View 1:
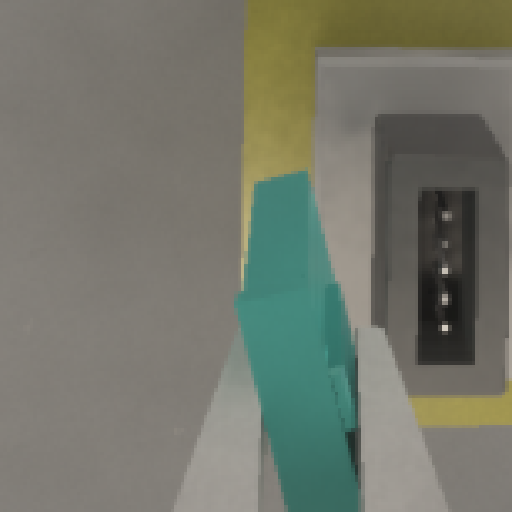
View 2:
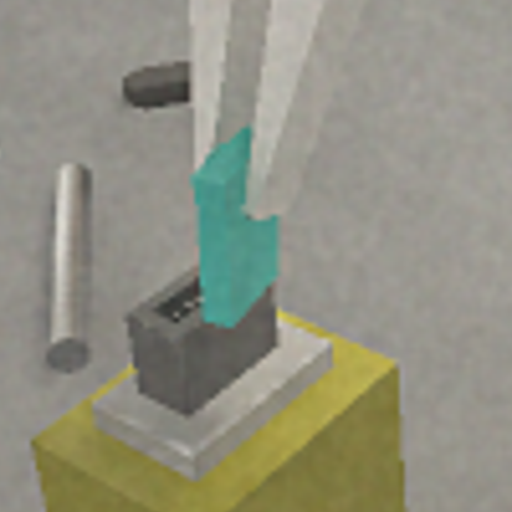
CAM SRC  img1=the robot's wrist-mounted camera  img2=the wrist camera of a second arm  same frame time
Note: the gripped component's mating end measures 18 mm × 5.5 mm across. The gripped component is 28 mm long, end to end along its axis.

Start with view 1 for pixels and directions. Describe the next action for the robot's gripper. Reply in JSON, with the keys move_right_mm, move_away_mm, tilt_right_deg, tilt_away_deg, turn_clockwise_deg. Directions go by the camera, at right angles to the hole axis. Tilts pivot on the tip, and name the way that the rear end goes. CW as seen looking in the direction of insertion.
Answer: {"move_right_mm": 14.4, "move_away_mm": 8.1, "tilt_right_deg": 2, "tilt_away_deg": -3, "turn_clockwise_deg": 15}
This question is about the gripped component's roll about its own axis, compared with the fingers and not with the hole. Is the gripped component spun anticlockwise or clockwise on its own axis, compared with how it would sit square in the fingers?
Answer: Anticlockwise
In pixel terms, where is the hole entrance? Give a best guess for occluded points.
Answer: (447, 276)
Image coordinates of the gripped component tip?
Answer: (302, 259)
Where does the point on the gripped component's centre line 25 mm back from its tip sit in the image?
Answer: (300, 390)
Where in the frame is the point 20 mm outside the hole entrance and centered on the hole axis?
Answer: (476, 360)
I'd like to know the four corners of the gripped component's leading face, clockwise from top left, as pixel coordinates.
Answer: (254, 181), (307, 168), (350, 338), (297, 351)
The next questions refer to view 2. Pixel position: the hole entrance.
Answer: (199, 291)
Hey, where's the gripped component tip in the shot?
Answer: (242, 297)
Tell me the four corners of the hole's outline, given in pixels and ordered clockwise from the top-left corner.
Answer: (150, 311), (221, 260), (246, 271), (176, 323)
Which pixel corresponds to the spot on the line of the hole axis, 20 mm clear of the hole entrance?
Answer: (186, 198)
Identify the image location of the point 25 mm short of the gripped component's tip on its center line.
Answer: (236, 170)
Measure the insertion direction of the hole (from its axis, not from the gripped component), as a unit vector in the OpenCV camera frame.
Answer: [0.06, 0.86, 0.51]
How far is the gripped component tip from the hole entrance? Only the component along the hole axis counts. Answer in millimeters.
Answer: 7.9 mm
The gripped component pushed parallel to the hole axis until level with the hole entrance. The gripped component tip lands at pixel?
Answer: (247, 334)
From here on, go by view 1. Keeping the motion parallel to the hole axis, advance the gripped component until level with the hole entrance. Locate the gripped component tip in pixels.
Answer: (300, 232)
